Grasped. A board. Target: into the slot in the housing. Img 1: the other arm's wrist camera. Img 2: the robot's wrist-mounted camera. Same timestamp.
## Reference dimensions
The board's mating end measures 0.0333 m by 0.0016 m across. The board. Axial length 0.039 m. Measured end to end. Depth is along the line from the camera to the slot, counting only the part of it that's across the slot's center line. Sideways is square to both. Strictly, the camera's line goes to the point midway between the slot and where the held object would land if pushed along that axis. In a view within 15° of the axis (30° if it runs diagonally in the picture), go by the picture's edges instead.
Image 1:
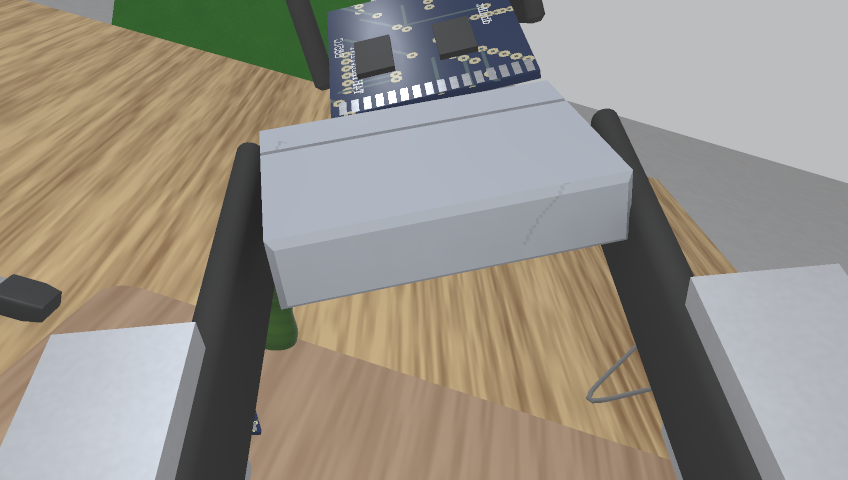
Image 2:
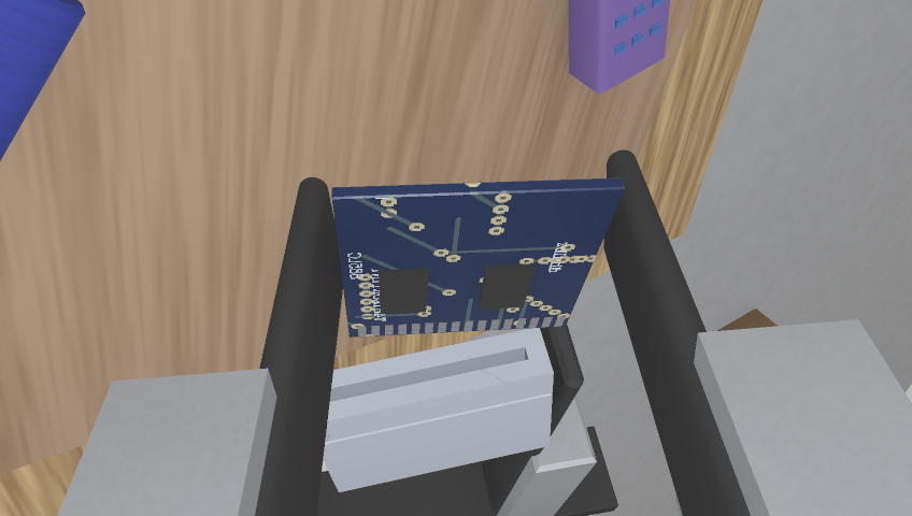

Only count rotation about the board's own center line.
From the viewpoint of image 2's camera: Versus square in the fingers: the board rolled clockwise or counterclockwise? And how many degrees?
1.1 deg counterclockwise
